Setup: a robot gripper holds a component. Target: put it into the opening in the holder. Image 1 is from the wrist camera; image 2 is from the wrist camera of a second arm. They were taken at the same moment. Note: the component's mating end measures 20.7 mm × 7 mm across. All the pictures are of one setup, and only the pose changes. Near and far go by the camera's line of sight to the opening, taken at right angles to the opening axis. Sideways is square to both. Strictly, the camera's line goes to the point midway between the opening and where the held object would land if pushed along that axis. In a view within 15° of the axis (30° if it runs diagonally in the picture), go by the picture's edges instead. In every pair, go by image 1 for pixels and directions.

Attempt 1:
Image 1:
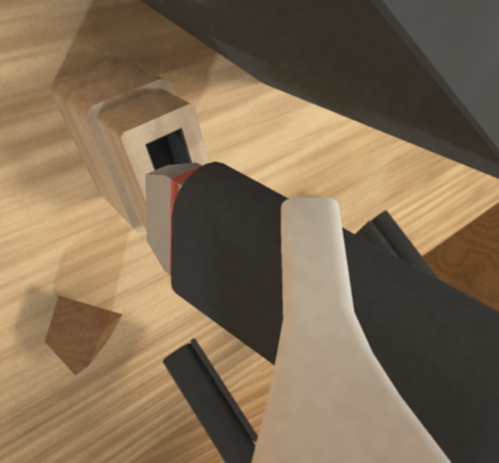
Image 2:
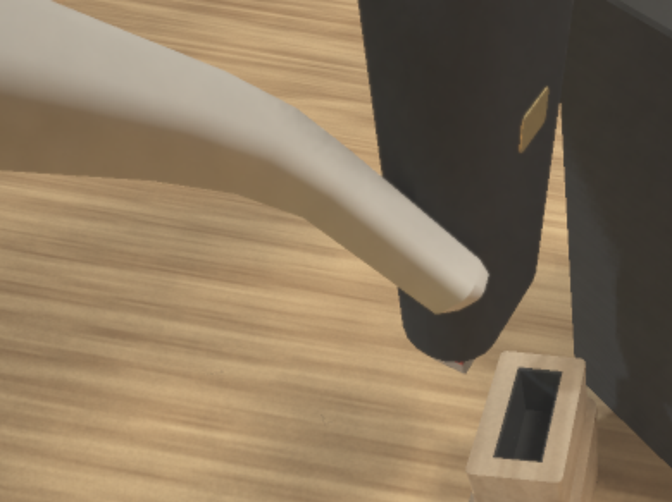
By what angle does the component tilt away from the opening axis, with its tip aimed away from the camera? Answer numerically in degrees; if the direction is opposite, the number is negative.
-15

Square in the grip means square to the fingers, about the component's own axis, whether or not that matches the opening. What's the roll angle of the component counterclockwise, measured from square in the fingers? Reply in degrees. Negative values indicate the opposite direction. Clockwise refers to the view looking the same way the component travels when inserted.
-14

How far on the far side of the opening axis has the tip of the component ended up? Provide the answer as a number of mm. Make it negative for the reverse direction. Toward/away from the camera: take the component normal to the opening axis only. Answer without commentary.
-9.1
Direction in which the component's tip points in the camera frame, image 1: [-0.80, -0.46, 0.39]

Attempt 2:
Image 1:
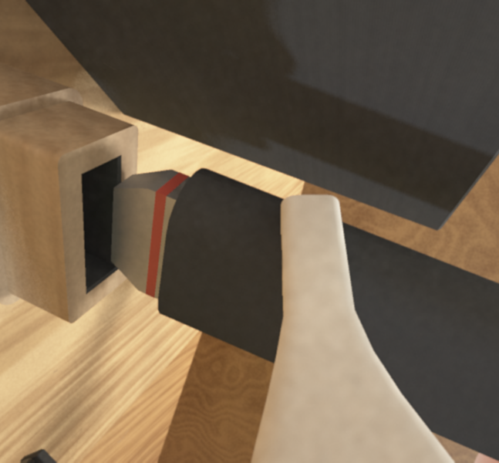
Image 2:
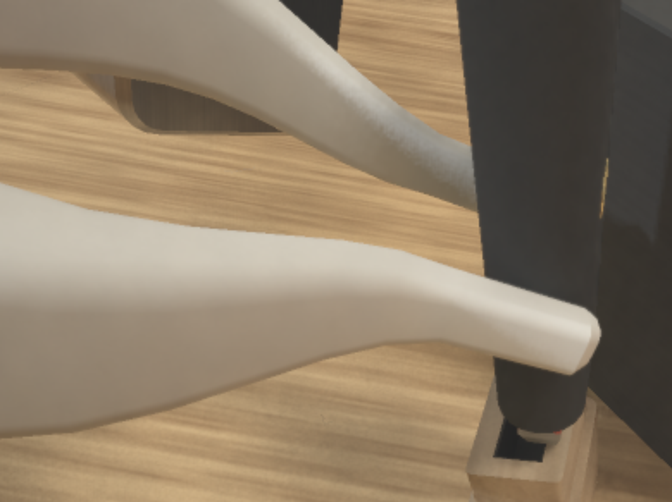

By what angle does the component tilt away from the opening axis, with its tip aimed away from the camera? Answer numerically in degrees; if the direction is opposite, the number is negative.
-6

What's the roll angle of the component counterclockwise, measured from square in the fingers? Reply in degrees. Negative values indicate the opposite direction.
-15

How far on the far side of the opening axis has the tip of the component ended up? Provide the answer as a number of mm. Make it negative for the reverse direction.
2.4
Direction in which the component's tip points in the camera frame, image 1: [-0.92, -0.37, 0.11]
